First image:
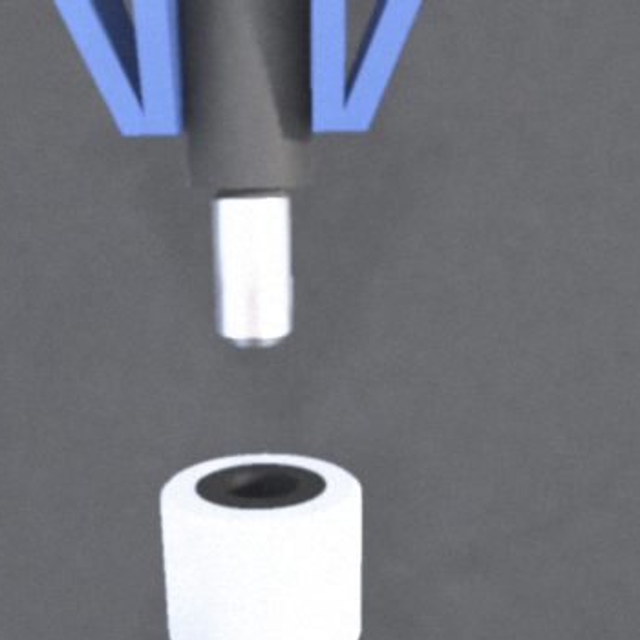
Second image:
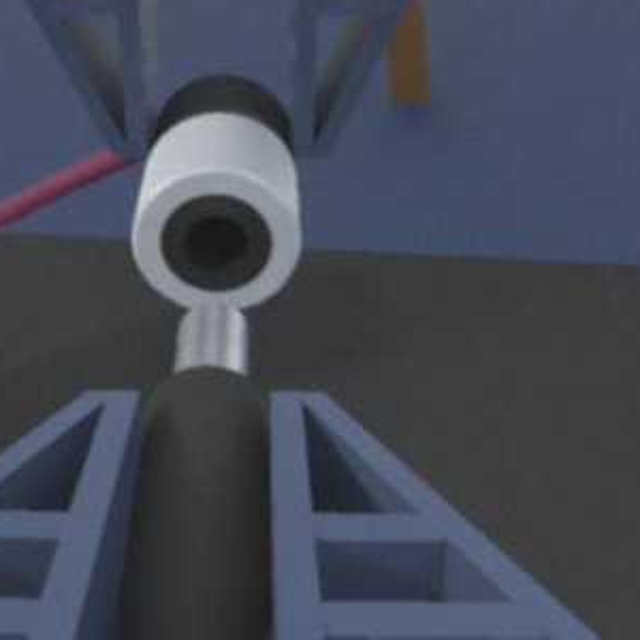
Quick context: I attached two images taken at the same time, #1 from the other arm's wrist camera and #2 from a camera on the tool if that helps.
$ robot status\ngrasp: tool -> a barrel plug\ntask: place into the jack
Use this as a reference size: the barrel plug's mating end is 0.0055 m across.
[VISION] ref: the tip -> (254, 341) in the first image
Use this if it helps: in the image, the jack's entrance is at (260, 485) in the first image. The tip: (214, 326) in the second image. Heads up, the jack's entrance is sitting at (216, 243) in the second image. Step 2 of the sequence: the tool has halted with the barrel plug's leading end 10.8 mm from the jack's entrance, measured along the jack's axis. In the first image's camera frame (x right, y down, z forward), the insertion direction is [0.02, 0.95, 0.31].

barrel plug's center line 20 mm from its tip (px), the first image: (246, 45)
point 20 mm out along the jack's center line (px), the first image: (253, 213)
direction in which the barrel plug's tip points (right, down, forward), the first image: [0.02, 0.95, 0.31]
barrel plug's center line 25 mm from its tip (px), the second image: (198, 571)
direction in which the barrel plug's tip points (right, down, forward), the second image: [0.01, -0.40, 0.92]
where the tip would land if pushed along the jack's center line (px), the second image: (219, 257)
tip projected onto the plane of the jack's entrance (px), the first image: (258, 478)
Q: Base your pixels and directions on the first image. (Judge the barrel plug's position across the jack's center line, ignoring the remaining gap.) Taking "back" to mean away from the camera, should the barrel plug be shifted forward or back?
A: forward
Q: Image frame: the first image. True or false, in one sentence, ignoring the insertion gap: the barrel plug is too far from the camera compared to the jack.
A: True, it is too far from the camera.
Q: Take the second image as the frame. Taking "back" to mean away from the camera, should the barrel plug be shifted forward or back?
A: forward
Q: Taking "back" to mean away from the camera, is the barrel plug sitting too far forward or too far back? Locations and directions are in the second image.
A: too far back
